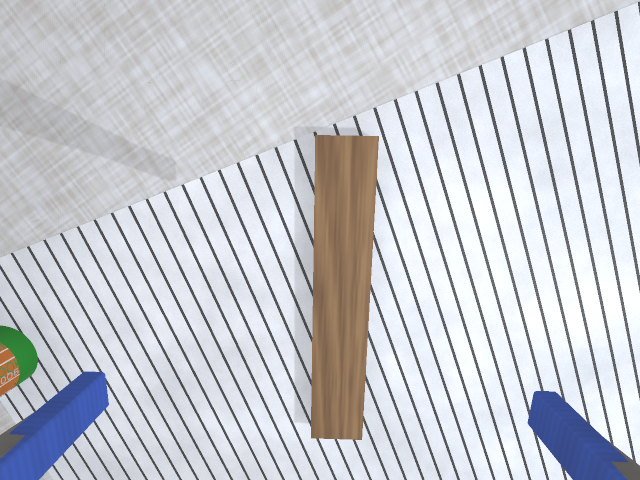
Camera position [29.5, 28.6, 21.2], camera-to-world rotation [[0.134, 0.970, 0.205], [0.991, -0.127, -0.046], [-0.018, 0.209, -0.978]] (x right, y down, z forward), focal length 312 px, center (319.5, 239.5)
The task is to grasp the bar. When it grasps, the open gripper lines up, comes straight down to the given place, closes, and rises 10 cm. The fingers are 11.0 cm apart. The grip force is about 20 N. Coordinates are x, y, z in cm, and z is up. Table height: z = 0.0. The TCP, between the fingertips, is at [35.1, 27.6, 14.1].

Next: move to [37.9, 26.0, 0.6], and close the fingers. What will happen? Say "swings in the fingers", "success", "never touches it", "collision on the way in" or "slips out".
success
